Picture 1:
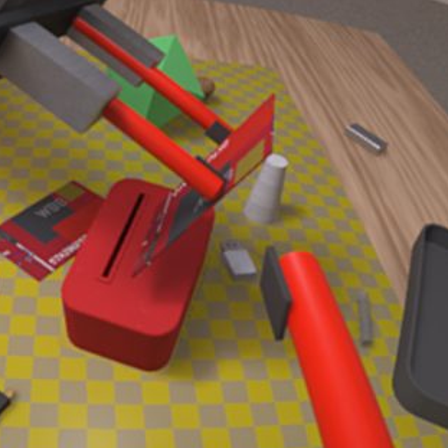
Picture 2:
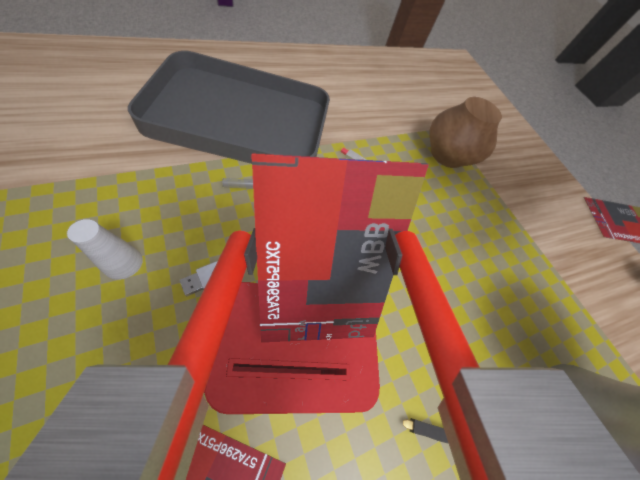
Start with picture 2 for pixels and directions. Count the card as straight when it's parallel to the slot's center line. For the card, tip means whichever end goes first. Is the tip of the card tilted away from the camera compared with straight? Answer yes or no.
yes
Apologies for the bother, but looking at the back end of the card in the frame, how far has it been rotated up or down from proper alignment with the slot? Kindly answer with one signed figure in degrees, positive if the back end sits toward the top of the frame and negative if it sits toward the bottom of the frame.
+32°
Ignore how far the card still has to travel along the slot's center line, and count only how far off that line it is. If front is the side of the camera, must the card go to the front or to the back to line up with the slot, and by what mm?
To the front, 11.2 mm.
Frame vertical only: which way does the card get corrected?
Toward the bottom
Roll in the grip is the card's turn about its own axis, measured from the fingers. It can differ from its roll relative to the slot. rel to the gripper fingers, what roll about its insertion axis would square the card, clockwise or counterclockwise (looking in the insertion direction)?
clockwise
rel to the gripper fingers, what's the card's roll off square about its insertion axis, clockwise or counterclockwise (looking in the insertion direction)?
counterclockwise
